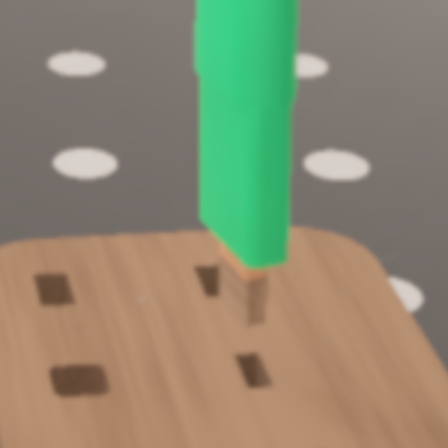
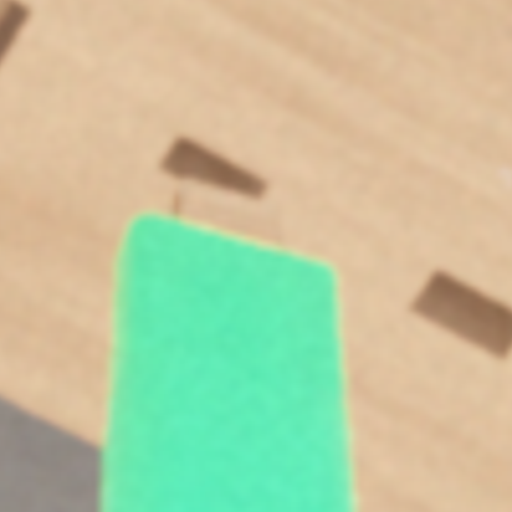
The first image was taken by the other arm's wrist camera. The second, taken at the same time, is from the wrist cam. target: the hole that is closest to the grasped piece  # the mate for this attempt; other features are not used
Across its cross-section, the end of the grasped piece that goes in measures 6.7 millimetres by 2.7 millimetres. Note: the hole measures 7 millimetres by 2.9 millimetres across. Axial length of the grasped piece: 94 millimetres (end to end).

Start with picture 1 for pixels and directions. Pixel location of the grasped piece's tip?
[242, 310]

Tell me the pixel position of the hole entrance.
[253, 370]

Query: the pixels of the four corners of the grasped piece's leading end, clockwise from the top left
[218, 298], [239, 293], [267, 323], [245, 328]

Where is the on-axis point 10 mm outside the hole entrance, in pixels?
[258, 292]

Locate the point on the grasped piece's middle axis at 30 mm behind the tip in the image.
[245, 63]

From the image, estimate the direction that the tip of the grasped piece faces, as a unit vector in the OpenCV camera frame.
[0.04, 0.94, 0.35]

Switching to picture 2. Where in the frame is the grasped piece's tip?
[225, 209]

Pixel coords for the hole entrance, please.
[213, 175]

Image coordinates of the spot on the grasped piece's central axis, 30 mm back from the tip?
[228, 434]

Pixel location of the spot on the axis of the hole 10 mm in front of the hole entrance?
[212, 247]

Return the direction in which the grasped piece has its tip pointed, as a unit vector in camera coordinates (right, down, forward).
[0.01, -0.52, 0.85]

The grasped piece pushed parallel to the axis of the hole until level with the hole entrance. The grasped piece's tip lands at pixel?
[226, 154]

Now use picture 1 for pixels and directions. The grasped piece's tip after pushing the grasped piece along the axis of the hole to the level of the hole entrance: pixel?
[238, 371]

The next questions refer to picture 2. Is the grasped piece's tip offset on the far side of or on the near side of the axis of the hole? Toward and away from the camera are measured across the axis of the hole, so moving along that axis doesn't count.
near side

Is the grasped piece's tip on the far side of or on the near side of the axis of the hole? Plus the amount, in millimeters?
near side, 1.5 mm

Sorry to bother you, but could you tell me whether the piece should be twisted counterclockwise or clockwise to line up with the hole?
Clockwise

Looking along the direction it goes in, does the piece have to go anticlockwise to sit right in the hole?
No

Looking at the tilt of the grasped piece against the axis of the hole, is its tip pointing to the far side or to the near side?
far side

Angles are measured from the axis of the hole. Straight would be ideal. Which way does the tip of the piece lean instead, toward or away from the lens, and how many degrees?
Away from the lens, 2°

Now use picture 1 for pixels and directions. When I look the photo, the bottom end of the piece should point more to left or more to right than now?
left

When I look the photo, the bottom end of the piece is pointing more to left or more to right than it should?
right
